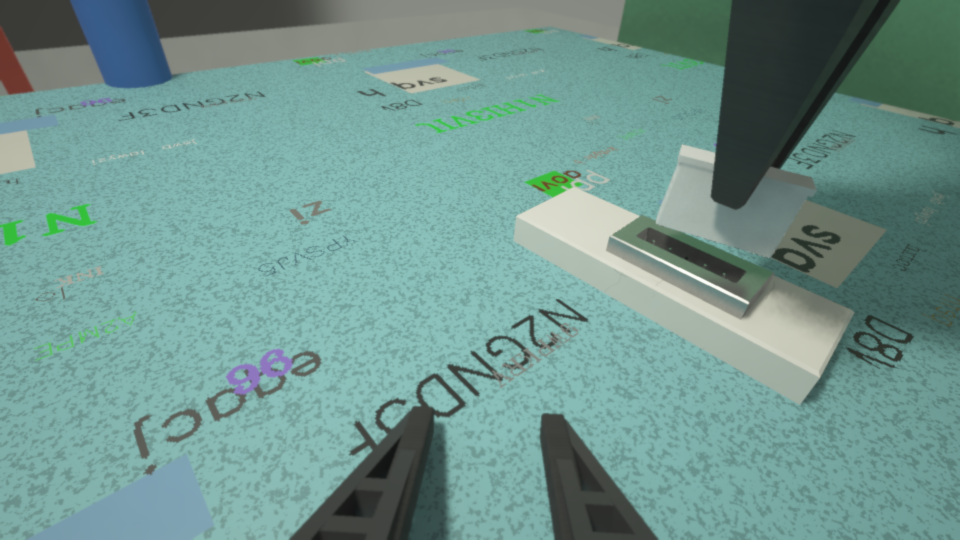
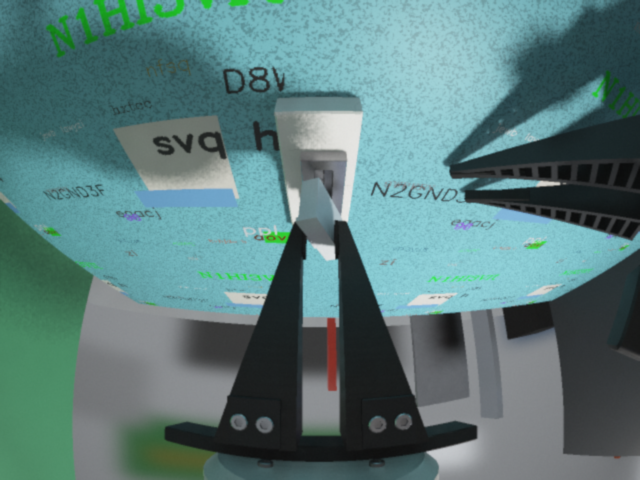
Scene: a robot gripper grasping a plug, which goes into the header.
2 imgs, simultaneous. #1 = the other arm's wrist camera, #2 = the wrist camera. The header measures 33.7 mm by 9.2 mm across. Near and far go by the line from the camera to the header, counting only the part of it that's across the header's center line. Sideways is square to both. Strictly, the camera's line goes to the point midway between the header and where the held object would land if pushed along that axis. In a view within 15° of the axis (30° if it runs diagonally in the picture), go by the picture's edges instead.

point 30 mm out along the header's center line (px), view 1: (722, 166)
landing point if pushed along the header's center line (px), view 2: (323, 187)
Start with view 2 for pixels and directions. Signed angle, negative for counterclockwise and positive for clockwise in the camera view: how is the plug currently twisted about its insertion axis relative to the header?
-22°
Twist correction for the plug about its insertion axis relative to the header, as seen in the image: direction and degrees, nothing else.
clockwise 22°
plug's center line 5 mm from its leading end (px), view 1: (718, 220)
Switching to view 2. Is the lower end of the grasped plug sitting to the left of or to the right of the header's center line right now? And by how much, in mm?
0.1 mm right
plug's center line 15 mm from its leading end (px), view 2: (322, 227)
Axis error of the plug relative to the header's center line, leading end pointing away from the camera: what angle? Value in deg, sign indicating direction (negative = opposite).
+3
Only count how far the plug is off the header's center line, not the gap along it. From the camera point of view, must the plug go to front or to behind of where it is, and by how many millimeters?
To behind, 4.2 mm
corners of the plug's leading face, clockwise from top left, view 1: (658, 212), (768, 244), (770, 259), (655, 224)
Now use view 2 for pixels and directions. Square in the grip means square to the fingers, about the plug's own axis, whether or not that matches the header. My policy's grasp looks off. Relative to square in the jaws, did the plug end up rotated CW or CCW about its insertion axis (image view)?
CCW
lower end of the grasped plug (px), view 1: (711, 234)
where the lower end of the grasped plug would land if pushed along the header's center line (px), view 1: (701, 258)
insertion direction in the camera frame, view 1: [-0.04, 0.80, 0.60]
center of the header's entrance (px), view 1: (688, 252)
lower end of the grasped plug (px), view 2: (323, 201)
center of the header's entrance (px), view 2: (323, 192)
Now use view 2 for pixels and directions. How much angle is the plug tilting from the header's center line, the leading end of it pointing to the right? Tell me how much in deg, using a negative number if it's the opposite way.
+3
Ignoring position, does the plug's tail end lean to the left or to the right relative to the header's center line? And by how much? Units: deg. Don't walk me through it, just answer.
3° left
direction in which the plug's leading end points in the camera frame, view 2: [0.04, -0.85, 0.53]
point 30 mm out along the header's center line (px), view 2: (324, 244)
